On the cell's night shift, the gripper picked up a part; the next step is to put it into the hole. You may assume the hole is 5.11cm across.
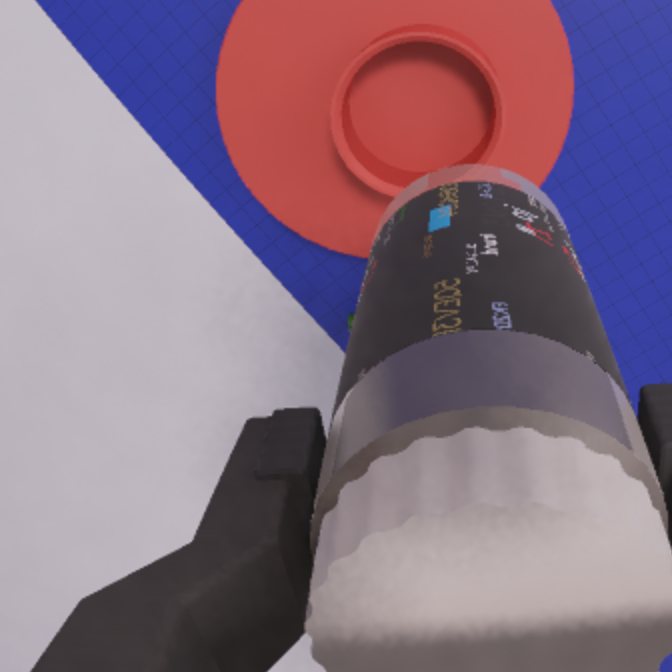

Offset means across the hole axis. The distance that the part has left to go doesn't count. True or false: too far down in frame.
True
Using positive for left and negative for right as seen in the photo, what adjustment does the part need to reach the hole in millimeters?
+15 mm
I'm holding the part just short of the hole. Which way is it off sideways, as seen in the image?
Right.
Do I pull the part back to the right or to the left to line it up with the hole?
left
